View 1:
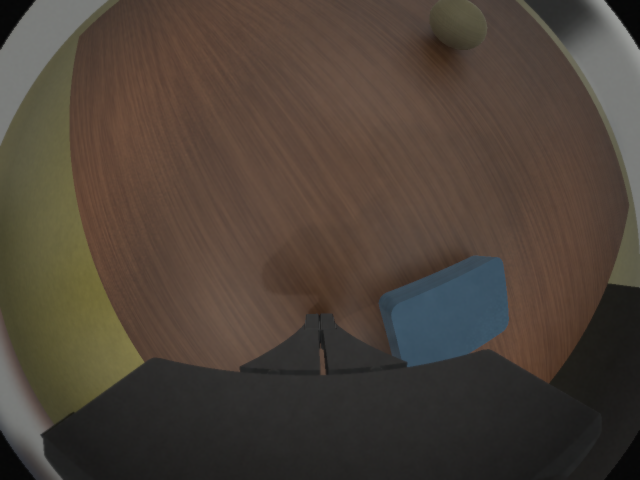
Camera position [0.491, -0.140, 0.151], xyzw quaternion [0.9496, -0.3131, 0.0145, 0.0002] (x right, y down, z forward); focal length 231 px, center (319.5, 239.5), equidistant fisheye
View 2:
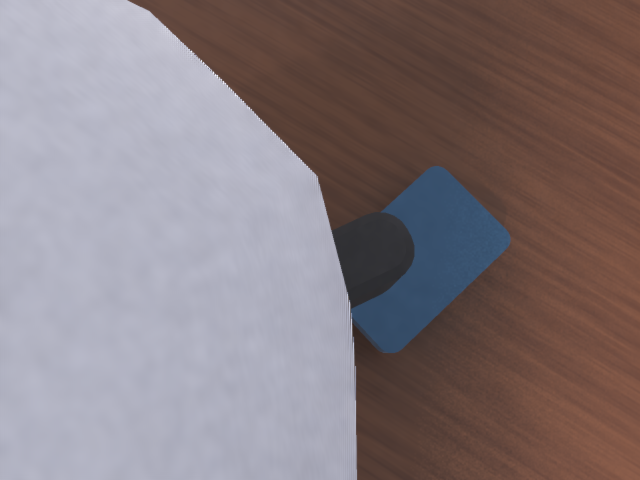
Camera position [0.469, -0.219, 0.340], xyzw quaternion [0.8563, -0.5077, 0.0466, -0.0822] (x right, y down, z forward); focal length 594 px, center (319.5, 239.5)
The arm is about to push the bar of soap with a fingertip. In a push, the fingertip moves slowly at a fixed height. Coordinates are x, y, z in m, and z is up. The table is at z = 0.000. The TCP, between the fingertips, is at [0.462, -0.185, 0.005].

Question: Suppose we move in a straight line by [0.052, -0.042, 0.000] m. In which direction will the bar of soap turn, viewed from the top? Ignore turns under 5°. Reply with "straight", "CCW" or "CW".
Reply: straight
